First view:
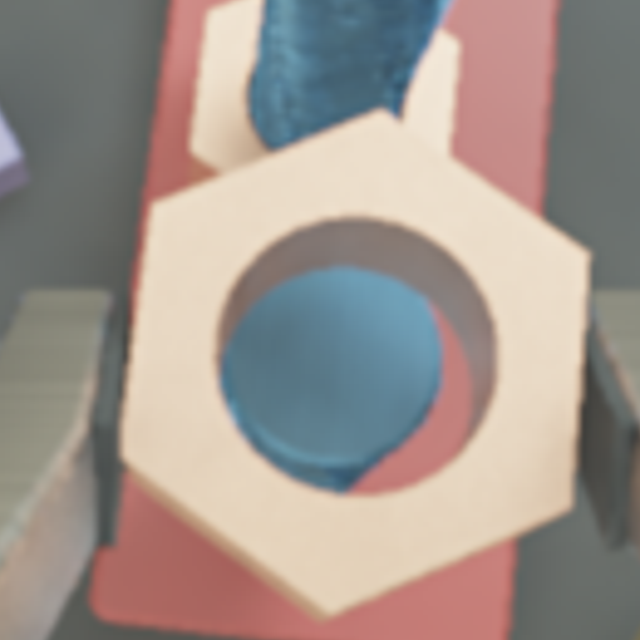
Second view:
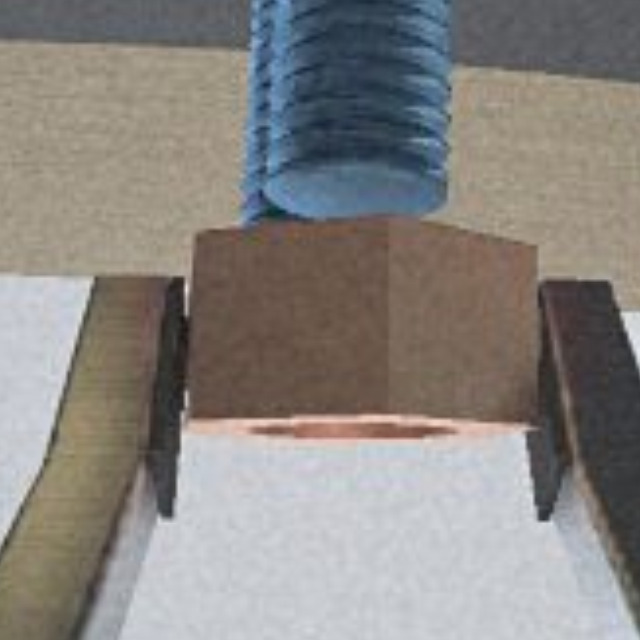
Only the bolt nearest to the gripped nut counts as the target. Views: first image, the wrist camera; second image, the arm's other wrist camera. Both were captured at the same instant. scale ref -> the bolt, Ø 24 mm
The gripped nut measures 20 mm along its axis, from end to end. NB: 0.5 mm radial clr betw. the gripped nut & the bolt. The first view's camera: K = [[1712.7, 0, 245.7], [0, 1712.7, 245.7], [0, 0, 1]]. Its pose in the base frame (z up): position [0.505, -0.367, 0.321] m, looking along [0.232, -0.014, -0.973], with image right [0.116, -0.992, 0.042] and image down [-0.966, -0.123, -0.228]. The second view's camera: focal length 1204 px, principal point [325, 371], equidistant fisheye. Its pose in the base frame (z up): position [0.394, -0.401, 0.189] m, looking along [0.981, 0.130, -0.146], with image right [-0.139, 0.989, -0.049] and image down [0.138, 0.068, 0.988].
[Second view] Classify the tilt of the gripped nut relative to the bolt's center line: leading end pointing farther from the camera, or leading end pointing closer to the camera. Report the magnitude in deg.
closer, 1°
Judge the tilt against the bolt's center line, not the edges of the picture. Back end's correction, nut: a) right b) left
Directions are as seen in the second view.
b
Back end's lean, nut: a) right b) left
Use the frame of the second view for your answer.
a
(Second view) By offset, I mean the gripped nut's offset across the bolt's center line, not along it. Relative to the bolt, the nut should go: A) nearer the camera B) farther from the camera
B
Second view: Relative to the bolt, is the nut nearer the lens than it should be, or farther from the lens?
Nearer
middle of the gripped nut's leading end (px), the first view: [343, 392]
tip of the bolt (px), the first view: [333, 353]
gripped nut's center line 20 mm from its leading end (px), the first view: [356, 354]
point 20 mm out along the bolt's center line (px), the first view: [353, 317]
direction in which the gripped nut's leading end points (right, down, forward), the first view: [0.00, 0.25, 0.97]
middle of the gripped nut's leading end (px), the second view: [353, 258]
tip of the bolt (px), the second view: [355, 199]
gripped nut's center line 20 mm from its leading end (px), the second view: [353, 428]
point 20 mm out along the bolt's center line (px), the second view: [348, 358]
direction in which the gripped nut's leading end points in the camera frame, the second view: [0.01, -0.99, 0.13]
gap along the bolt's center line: 9 mm
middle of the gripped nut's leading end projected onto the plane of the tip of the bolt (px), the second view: [356, 187]
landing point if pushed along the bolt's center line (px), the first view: [335, 404]
